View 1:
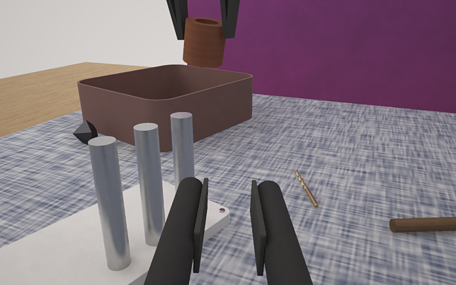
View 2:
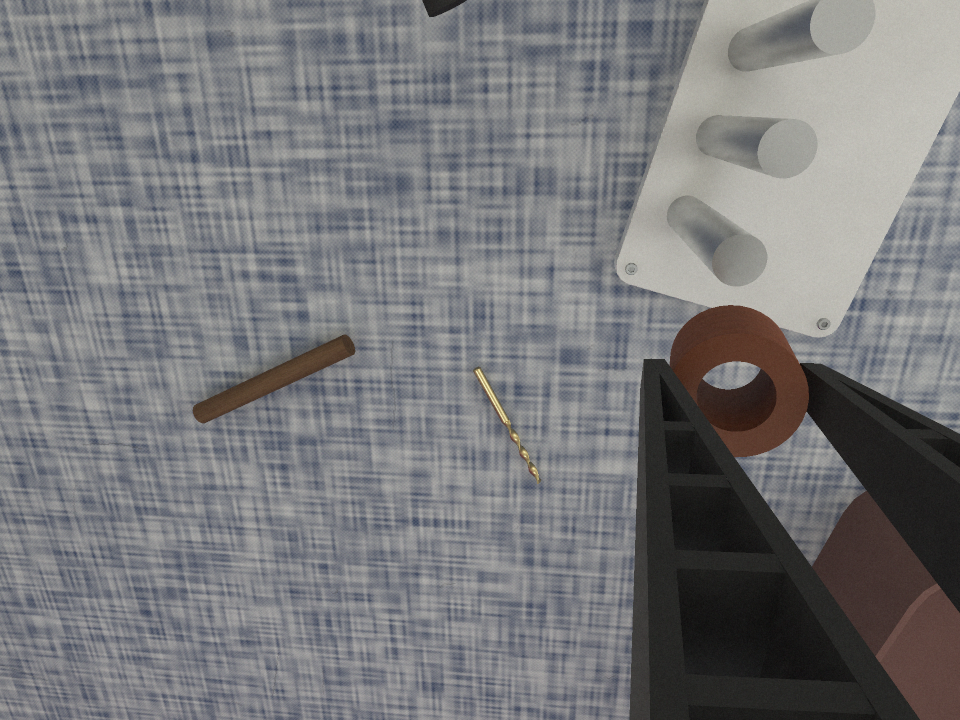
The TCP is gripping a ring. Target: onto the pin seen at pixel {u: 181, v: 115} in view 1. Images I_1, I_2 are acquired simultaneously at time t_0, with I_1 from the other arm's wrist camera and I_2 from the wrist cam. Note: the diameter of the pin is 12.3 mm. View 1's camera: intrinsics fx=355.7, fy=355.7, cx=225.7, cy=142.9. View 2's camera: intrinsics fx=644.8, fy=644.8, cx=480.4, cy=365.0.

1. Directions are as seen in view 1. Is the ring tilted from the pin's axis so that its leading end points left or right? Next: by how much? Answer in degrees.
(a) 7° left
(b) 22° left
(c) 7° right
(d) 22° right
a
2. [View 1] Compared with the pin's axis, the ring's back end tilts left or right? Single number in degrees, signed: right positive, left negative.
7
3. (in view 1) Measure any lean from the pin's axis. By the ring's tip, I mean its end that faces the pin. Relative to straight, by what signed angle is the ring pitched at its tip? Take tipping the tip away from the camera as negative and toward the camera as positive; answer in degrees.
-8°
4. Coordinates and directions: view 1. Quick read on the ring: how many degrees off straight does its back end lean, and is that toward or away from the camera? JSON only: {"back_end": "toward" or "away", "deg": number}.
{"back_end": "toward", "deg": 8}
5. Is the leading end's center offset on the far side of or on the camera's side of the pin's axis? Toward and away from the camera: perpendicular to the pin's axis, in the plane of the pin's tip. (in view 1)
far side
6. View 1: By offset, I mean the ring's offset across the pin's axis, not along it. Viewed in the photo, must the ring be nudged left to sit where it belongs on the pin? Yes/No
Yes
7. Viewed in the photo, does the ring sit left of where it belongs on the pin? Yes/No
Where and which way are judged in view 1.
No
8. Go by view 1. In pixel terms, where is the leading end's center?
[202, 61]
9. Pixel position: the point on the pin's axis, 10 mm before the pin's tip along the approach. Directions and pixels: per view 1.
[180, 97]
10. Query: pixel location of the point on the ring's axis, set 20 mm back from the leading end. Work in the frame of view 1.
[206, 24]
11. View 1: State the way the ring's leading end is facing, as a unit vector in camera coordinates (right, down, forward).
[-0.14, 0.87, 0.48]
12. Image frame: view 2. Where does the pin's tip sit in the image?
[739, 260]
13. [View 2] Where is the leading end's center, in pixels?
[728, 359]
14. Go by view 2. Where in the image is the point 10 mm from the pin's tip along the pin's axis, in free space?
[751, 270]
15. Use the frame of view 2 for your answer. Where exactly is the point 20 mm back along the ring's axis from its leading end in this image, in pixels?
[735, 393]
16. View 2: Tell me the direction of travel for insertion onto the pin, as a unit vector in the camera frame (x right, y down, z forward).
[0.11, -0.37, 0.92]
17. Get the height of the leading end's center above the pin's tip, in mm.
28.1 mm
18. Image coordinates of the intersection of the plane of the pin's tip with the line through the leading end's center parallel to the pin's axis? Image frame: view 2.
[700, 317]
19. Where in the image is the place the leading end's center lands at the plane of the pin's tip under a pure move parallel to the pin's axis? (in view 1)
[203, 110]
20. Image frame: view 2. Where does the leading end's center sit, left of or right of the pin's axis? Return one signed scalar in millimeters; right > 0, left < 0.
-7.1
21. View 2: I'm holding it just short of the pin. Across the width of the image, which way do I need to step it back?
To the right.
